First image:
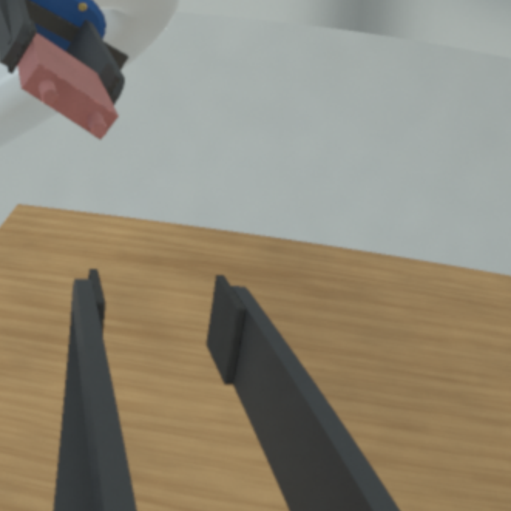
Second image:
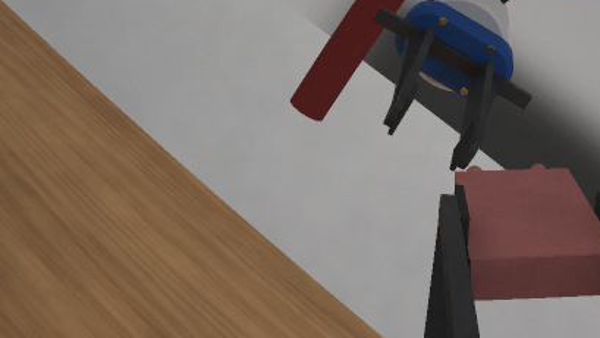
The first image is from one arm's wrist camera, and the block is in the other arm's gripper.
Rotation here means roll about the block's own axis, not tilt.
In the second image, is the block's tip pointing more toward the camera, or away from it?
away

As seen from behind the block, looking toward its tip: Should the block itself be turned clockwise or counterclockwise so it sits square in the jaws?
clockwise

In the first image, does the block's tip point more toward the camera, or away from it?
toward

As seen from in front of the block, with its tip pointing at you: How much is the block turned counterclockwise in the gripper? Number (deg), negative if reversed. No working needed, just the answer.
-4.7
